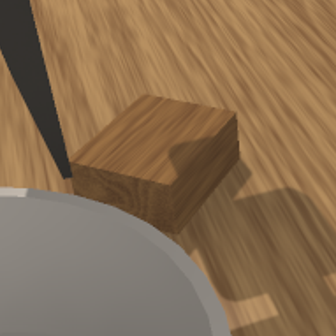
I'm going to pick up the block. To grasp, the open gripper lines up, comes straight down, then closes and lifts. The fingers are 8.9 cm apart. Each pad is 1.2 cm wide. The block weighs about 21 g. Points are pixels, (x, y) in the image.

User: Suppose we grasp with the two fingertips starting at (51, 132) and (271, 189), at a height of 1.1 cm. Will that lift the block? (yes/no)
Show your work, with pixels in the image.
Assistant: Way in: clear.
The fingers overlap it by 0.9 cm from their tips.
Width at the pads: 3.8 cm
Once gripped, the pads press on it head-on.
Weight: about 21 g
Center of mass: (159, 159), 0.2 cm horizontally from the middle of where it's gripped
The pads can hold that.
Answer: yes
